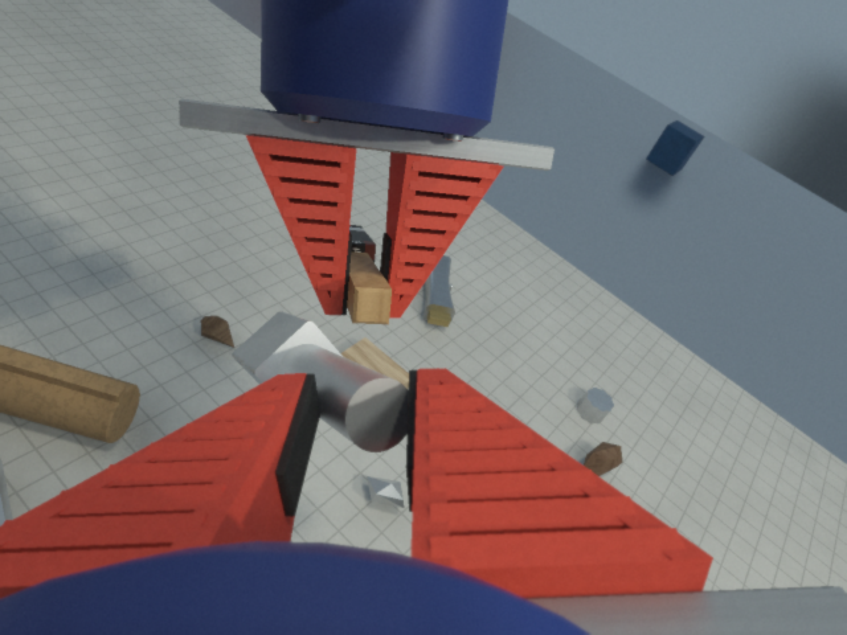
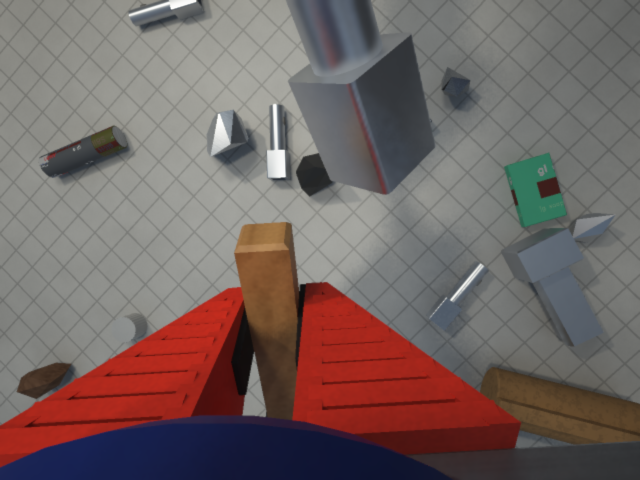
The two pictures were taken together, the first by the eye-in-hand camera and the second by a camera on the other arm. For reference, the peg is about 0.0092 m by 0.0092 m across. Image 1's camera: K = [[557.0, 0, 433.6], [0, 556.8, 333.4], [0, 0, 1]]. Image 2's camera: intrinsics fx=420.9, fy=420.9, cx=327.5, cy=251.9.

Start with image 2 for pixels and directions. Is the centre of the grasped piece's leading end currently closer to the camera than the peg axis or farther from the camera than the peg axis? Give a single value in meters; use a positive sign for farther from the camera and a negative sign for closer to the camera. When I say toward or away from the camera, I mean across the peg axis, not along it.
+0.010

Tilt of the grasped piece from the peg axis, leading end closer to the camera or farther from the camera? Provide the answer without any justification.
farther

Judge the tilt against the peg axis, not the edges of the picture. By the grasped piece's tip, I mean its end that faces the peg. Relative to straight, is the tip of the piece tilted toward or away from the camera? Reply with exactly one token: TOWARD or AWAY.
AWAY

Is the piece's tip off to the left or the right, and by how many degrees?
The right, 18°

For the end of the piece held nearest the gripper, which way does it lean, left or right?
left
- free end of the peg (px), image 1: (372,307)
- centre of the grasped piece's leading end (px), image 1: (277,354)
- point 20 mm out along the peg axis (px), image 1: (383,331)
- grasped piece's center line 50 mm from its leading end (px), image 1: (369,408)
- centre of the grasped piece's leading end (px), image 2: (381,163)
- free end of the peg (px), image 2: (263,233)
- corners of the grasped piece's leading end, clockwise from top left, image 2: (328,181), (376,136), (438,145), (388,197)
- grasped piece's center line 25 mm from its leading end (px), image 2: (337,26)
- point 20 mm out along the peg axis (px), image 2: (245,117)
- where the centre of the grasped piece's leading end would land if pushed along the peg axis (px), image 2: (381,199)
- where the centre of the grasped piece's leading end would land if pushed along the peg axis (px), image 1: (278,344)

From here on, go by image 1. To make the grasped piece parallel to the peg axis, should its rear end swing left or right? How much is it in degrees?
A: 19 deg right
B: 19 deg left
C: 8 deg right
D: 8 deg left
B

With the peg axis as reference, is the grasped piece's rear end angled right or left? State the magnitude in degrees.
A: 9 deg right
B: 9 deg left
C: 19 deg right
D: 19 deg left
C

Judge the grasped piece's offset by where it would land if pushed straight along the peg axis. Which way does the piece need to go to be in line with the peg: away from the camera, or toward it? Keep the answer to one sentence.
It needs to go toward the camera.
